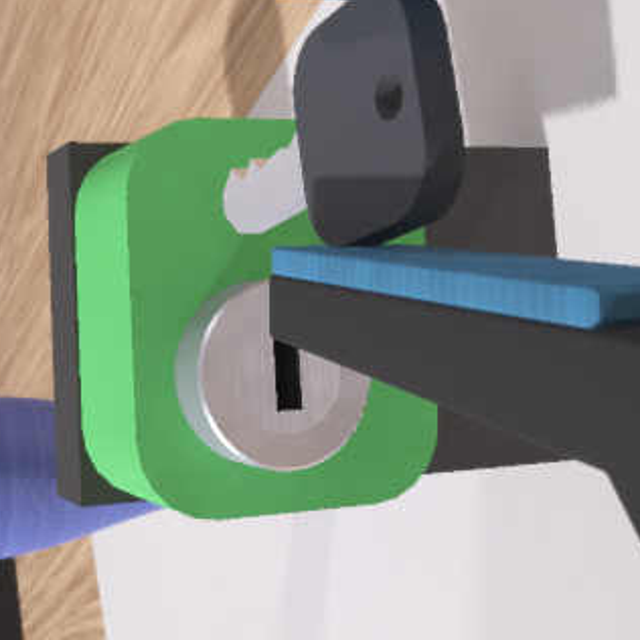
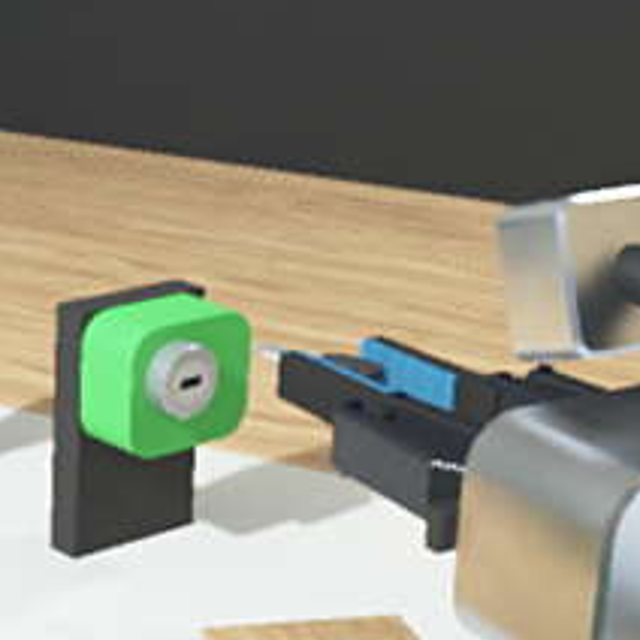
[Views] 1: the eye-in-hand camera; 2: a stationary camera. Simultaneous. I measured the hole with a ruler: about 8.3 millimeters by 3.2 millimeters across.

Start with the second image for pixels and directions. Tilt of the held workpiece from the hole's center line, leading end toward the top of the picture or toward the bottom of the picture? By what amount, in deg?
3° down

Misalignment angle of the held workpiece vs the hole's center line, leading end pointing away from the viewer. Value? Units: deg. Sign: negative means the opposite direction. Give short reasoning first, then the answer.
Leading end at (261, 348)
30 mm back along its center line: (345, 372)
If it were straight, that would be at (336, 375)
The difference has a component of 8.6 px away from the viewer
At about 2.31 px/mm, that's 8.6 / 2.31 = 3.7 mm
Its tail end leans asin(3.7 / 30) = 7° that way, so its leading end points toward the viewer
=> -7

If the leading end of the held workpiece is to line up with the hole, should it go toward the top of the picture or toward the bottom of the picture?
down

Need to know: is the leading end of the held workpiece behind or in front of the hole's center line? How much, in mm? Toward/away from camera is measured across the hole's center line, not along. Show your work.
The second image: leading end at (261, 348), hole at (190, 382)
The first image: leading end at (234, 204), hole at (287, 373)
Let g be the gap along the axis, d the offset away from the second image's camera, and s the offset downward in the second image
s ≈ -16.6 mm
In the second image it looks 15.4 mm out along the axis: 0.72 g + 0.69 d + 0.01 s = 15.4
In the first image it looks -17.2 mm across the axis (down is positive): -0.95 d + 0.32 s = -17.2
Solving: g = 9.6 mm, d = 12.5 mm
=> 12.5 mm behind
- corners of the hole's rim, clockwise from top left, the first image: (272, 337), (298, 336), (302, 409), (276, 411)
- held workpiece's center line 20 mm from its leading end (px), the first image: (322, 149)
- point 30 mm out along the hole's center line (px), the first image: (437, 382)
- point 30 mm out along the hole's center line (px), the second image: (263, 410)
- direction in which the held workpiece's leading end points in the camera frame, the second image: [-0.73, -0.26, 0.64]
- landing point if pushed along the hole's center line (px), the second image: (238, 339)
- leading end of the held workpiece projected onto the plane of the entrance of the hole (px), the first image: (199, 214)

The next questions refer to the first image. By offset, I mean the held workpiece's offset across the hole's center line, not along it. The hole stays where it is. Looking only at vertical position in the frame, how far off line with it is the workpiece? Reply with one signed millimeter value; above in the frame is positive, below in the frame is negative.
+18.8 mm
